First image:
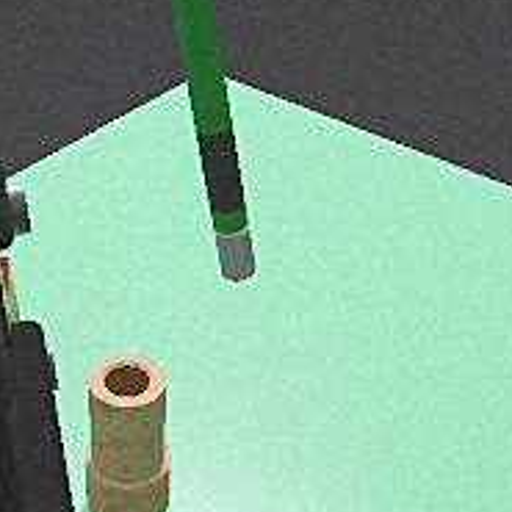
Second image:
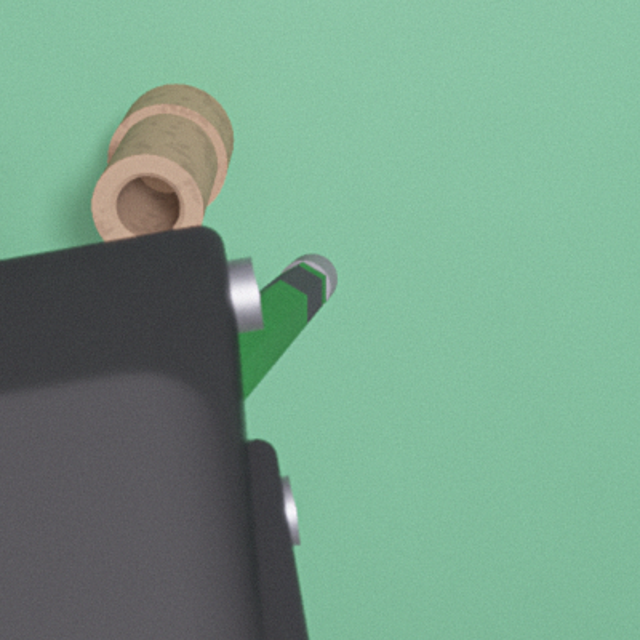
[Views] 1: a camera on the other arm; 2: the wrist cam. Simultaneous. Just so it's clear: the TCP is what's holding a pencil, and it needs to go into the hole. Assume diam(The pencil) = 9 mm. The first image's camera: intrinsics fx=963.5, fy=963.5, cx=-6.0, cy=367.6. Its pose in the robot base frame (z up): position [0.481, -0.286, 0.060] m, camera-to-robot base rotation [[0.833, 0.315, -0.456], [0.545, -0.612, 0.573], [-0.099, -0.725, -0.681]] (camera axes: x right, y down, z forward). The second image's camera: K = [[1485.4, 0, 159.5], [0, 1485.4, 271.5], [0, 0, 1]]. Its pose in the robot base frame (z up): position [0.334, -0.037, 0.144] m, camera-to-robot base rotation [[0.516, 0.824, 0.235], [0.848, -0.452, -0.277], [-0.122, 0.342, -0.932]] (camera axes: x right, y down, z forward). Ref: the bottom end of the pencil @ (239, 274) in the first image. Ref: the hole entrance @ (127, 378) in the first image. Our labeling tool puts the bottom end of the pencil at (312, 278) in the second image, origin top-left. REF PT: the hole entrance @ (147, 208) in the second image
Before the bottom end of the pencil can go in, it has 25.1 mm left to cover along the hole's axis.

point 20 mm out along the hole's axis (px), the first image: (126, 324)
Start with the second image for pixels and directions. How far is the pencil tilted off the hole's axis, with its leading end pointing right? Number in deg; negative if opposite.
8
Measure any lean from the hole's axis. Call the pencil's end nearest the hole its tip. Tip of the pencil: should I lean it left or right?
Left.
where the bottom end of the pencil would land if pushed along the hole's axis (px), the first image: (232, 344)
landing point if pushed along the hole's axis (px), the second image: (316, 233)
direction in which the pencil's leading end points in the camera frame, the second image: [0.21, -0.11, 0.97]
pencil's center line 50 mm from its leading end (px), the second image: (273, 317)
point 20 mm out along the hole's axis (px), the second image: (133, 242)
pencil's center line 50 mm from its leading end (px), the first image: (208, 96)
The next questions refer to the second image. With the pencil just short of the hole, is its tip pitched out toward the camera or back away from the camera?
Back away from the camera
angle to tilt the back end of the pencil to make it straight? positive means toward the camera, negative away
-12°
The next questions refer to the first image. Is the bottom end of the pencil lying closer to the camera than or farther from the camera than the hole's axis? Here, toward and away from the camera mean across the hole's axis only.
farther
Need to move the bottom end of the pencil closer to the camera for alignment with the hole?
yes
